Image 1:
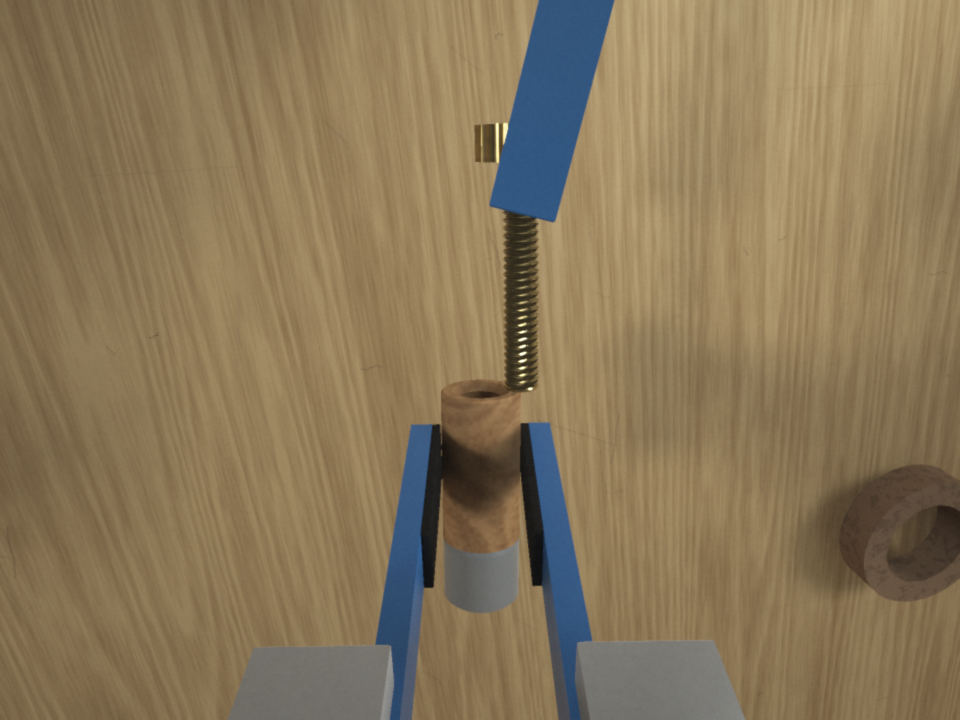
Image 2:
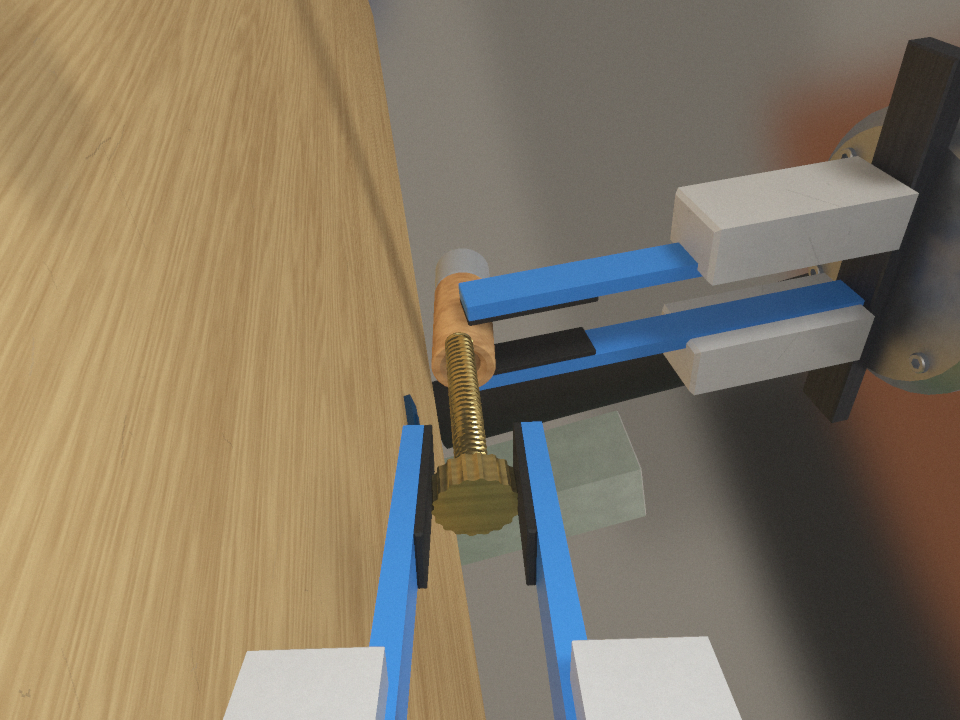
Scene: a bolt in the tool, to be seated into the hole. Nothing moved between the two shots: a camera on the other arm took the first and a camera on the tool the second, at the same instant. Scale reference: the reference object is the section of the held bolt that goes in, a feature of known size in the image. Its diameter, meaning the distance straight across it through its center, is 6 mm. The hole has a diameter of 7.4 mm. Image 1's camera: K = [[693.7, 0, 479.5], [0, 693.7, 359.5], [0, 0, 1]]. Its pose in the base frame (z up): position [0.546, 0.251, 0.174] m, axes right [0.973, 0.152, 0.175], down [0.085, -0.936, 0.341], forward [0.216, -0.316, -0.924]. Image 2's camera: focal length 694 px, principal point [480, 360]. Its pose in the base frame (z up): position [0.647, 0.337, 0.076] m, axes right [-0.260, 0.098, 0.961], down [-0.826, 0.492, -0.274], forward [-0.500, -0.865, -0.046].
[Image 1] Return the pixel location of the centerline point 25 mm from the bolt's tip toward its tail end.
[520, 241]

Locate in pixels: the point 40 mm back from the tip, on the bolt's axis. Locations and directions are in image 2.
[474, 493]

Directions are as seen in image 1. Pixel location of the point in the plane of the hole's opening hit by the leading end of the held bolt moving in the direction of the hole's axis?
[521, 388]

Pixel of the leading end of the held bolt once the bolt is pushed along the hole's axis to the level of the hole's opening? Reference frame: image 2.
[458, 341]

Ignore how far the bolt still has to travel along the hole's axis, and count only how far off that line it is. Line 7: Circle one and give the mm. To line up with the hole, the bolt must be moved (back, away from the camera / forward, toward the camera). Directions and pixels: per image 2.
Back, away from the camera, 6.9 mm

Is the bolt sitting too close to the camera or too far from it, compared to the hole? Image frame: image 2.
Too close

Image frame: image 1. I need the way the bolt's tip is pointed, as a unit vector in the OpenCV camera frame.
[0.02, 0.95, 0.30]

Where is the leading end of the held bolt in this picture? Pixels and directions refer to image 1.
[521, 387]

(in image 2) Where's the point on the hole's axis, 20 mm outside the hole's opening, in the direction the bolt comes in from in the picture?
[464, 433]

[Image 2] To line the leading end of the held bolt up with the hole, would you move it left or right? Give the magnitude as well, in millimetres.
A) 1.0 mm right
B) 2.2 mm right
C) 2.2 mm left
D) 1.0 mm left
A

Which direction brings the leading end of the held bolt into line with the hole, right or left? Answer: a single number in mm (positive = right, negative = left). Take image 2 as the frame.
1.0

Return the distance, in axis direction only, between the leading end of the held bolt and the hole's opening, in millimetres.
0.3 mm

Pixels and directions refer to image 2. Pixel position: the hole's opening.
[463, 367]

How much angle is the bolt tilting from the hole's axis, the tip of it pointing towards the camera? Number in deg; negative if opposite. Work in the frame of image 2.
1

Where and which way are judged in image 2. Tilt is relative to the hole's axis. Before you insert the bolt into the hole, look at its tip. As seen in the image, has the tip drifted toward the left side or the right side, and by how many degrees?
The left side, 4 degrees

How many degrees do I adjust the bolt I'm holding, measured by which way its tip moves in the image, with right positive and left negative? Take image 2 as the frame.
4°

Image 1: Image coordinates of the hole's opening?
[480, 389]

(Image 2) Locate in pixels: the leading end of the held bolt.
[458, 342]

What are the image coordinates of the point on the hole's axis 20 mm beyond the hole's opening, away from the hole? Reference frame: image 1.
[480, 273]

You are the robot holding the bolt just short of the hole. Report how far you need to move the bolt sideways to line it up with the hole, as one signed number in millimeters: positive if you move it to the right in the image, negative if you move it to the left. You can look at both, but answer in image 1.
-7.0 mm

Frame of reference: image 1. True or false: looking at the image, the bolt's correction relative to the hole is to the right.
False
